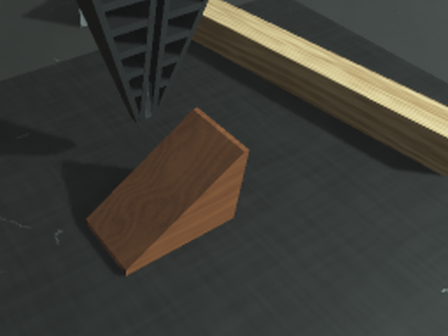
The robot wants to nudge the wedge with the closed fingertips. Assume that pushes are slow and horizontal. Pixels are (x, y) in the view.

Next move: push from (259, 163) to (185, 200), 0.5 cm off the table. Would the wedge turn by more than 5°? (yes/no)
no
